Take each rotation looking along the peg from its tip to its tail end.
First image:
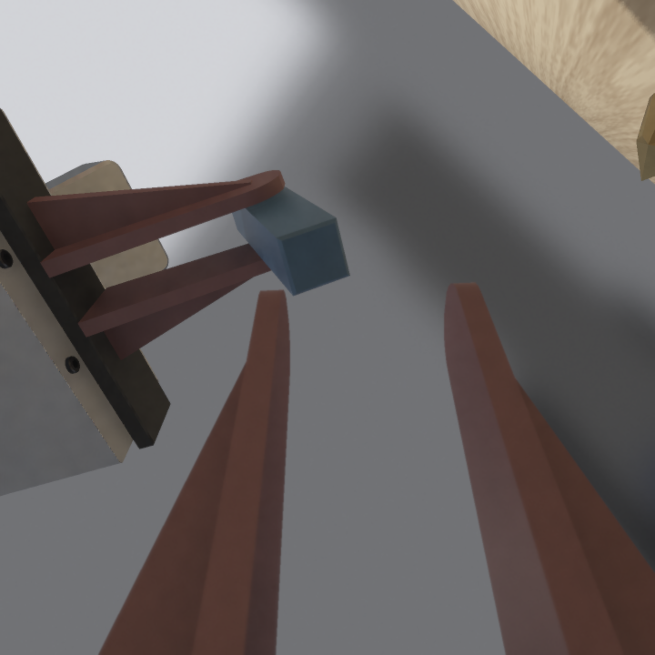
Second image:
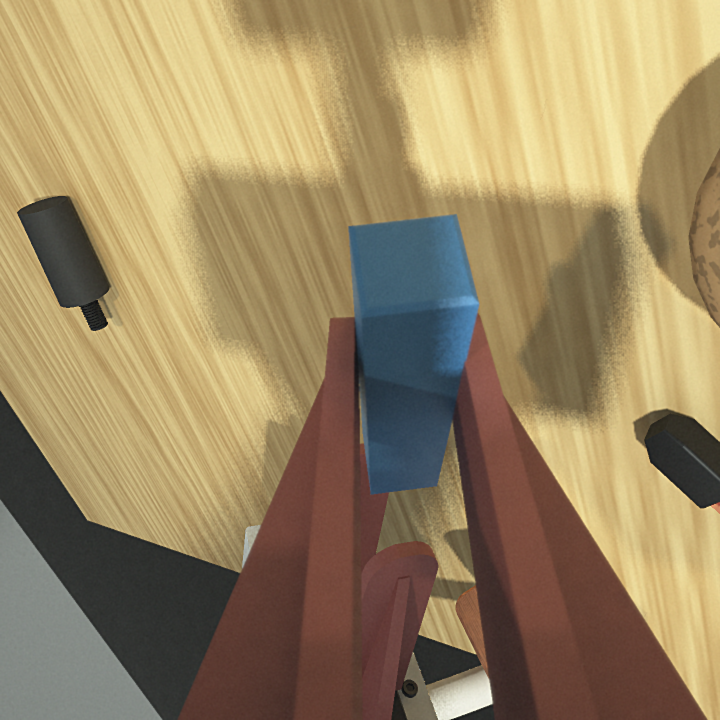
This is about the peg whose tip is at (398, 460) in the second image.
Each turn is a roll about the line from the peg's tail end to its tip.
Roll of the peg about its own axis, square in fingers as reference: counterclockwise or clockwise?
clockwise
